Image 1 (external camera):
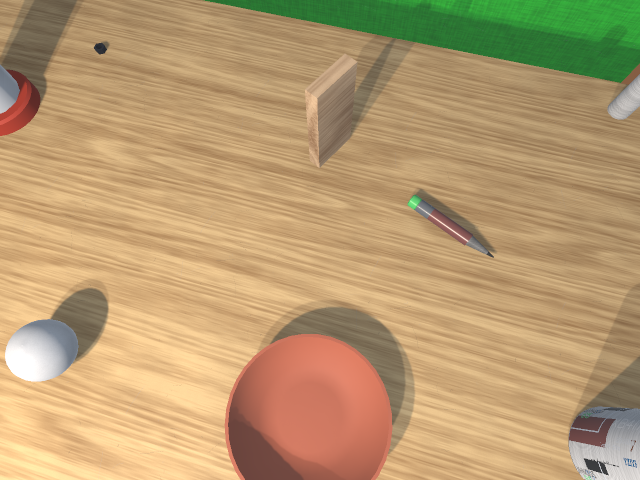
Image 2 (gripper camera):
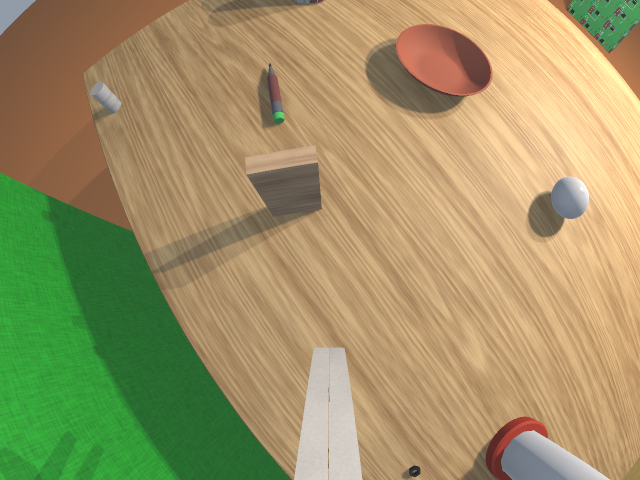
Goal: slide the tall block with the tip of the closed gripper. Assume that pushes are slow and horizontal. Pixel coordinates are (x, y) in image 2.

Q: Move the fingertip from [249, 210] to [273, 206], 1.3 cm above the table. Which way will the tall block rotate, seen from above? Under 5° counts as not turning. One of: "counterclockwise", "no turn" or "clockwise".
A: no turn
